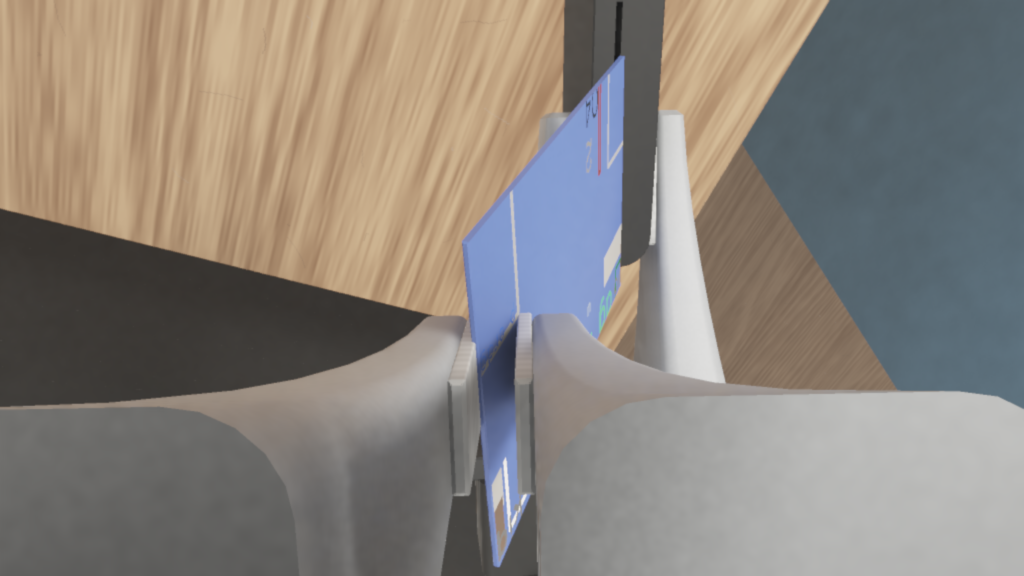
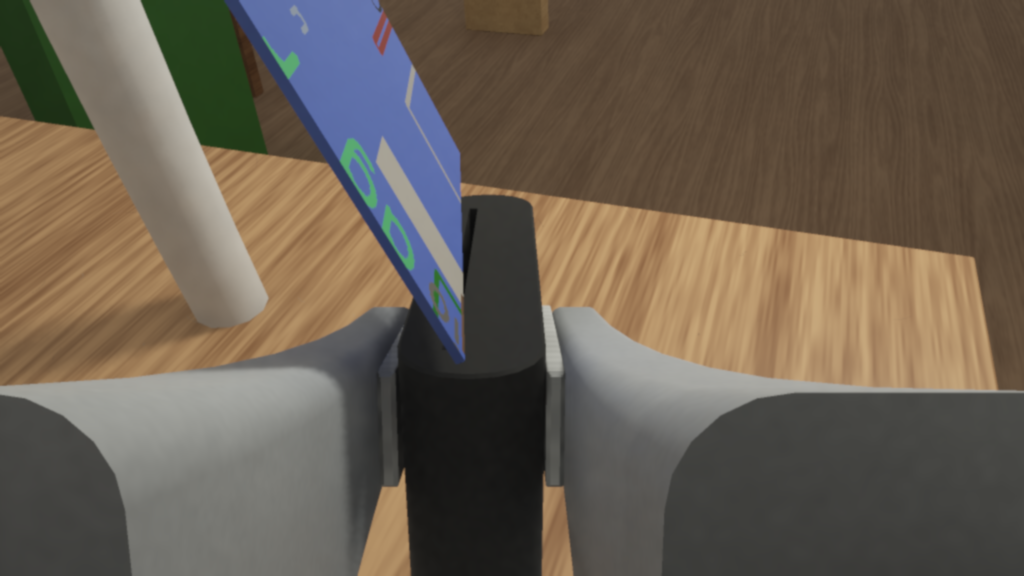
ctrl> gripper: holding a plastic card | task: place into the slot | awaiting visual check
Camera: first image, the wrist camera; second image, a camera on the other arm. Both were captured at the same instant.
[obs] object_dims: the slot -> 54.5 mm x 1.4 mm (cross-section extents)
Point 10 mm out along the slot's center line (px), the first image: x=625, y=138
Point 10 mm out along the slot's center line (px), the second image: x=462, y=189
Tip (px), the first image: x=620, y=179

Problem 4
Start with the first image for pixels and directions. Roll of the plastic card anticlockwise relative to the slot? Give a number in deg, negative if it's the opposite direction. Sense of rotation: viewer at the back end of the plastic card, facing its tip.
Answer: 2

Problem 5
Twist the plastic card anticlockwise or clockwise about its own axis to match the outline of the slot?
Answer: Clockwise

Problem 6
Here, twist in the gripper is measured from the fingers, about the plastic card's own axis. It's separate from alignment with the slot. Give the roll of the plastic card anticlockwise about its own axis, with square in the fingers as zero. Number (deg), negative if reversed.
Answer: 1
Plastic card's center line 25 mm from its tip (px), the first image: x=593, y=227
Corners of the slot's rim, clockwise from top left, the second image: x=469, y=209, x=477, y=209, x=456, y=346, x=442, y=346
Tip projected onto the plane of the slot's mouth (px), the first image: x=612, y=172
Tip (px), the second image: x=459, y=233
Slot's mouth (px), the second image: x=464, y=262

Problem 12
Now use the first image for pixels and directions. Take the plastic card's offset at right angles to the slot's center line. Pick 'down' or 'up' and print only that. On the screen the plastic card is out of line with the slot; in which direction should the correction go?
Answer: up

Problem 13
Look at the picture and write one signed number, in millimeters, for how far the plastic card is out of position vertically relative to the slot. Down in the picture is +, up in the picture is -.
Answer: +10 mm
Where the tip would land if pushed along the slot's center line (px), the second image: x=460, y=287
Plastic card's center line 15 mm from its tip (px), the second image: x=397, y=125

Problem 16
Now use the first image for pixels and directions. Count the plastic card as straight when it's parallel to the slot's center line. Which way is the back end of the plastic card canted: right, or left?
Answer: It's canted left.
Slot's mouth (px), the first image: x=614, y=130
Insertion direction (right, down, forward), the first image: [-0.11, -0.36, 0.93]

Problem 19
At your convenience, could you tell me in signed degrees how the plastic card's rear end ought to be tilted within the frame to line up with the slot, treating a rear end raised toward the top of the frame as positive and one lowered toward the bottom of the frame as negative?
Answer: +10°

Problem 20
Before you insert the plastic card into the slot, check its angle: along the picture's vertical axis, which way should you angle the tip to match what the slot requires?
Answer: Down

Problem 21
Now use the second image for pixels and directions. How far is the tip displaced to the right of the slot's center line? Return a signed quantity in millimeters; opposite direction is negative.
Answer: -1

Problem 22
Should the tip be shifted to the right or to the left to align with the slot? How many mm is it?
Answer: Right, 1 mm
